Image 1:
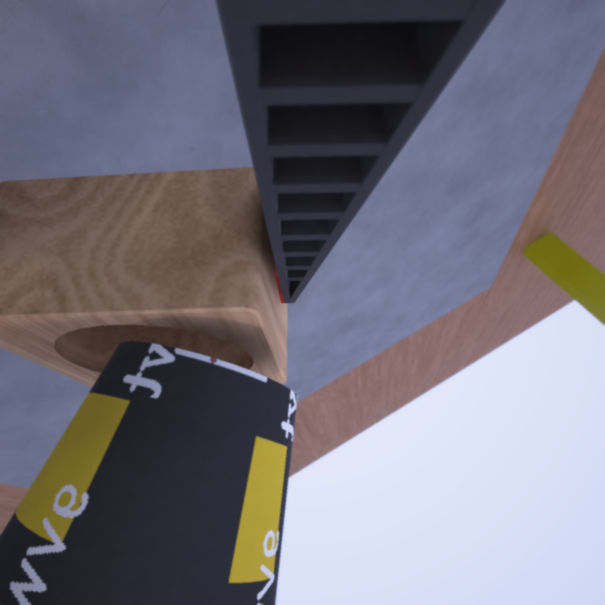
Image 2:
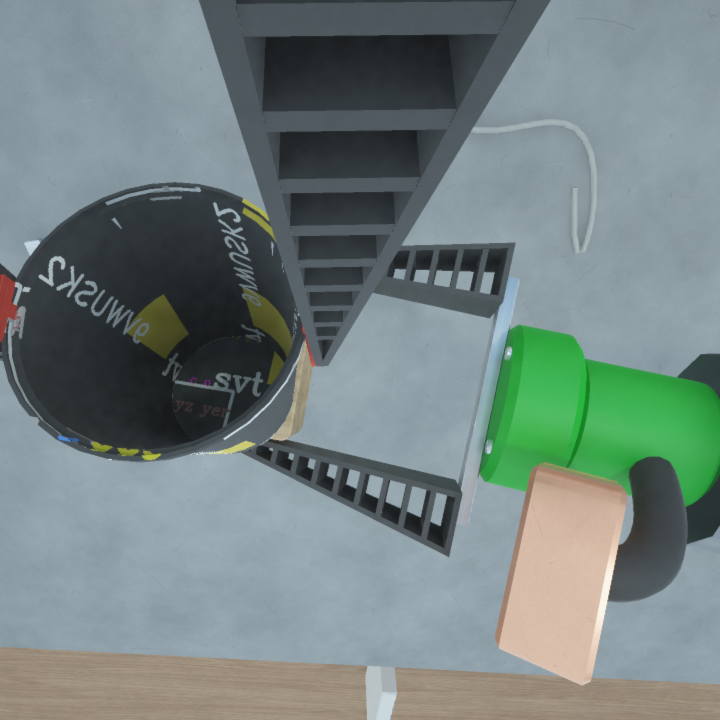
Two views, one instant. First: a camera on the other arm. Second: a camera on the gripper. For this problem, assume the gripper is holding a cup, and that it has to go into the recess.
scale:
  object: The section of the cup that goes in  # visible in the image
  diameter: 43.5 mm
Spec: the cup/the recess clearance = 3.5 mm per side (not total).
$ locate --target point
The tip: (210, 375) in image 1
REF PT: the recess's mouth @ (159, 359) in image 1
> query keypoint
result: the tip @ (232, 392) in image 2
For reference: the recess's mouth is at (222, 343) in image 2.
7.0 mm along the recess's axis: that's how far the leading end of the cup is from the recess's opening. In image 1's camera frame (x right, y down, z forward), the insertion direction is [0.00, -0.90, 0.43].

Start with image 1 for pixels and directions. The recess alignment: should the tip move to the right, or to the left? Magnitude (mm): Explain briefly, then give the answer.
Tip at (210, 375), recess at (159, 359)
Gap along the axis ≈ 7.0 mm
Pushed straight in, it lands at (212, 347)
Its miss has a component of 50.8 px to the right
Scale that way ≈ 3.99 px/mm
Offset = 50.8 / 3.99 = 12.7 mm
Answer: Left, 12.7 mm

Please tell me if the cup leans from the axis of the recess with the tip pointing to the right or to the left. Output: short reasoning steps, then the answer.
Tip at (210, 375)
30 mm back along its center line: (164, 510)
If it were straight, that would be at (197, 515)
The difference has a component of 32.8 px to the left
At about 4.89 px/mm, that's 32.8 / 4.89 = 6.7 mm
Its back end leans asin(6.7 / 30) = 13° that way, so its tip points to the right
Answer: Right

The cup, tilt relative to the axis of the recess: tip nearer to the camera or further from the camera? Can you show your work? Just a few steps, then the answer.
If it were straight, the cup would be seen about 75° from end-on
It's seen about 81° from end-on
Its back end leans 81 - 75 = 6° further from the camera, so its tip points nearer to the camera
Answer: Nearer

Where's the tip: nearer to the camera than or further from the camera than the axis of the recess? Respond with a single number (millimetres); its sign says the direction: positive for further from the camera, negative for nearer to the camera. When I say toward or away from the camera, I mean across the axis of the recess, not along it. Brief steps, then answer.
Image 1: tip at (210, 375), recess at (159, 359)
Image 2: tip at (232, 392), recess at (222, 343)
Let g be the gap along the axis, d the offset away from image 1's camera, and s the offset to the right in image 1
s ≈ 12.7 mm
In image 1 it looks 2.5 mm out along the axis: 0.96 g + 0.28 d - 0.02 s = 2.5
In image 2 it looks -9.7 mm out along the axis: 0.29 g + 0.95 d + 0.15 s = -9.7
Solving: g = 7.1 mm, d = -14.4 mm
Answer: -14.4
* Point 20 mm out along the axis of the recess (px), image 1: (148, 436)
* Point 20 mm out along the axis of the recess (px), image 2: (205, 336)
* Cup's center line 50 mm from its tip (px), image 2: (187, 341)
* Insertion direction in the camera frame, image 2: [0.01, 0.08, 1.00]
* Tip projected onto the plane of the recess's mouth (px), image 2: (237, 392)
